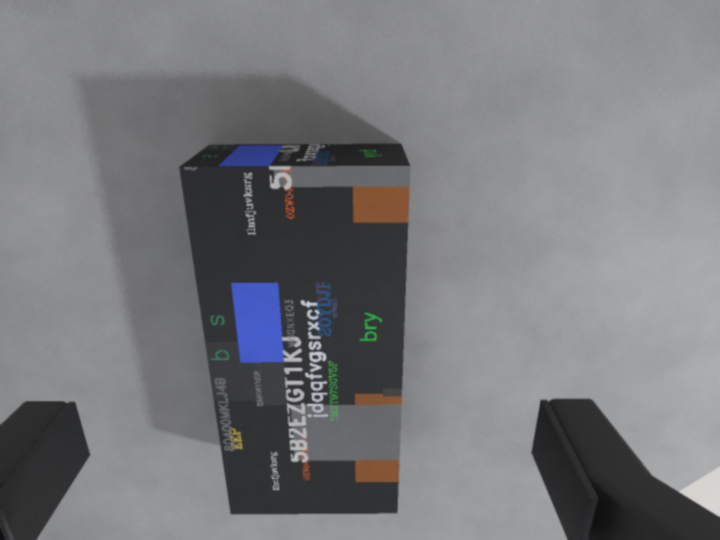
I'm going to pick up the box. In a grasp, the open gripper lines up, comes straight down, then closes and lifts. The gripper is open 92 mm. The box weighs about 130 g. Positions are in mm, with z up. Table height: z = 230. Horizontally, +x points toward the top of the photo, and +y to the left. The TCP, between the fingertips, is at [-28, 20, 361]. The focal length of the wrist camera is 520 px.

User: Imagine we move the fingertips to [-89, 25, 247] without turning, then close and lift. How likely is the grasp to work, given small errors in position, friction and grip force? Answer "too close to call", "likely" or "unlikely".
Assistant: too close to call
